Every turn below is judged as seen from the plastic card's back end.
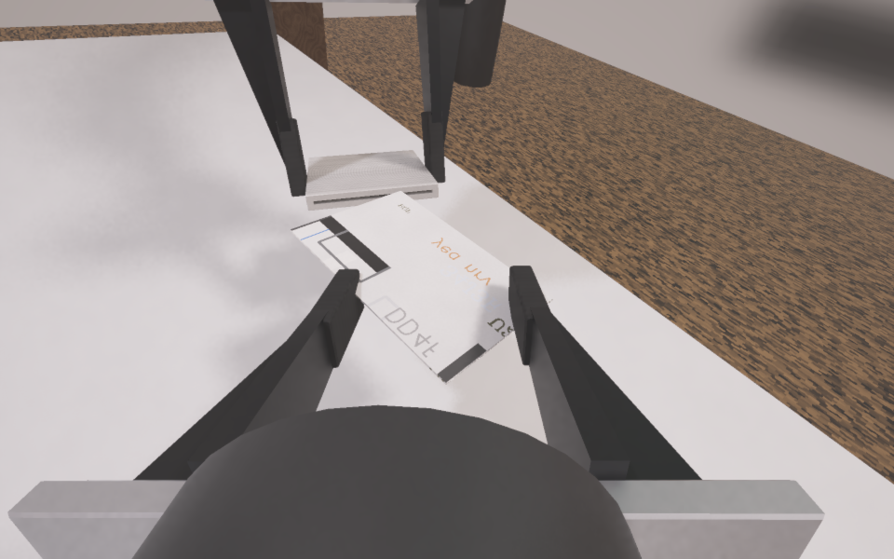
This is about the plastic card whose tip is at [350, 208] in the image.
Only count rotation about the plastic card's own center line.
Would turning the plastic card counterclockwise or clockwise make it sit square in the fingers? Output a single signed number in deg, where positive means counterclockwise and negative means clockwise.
14
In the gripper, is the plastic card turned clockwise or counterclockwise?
clockwise
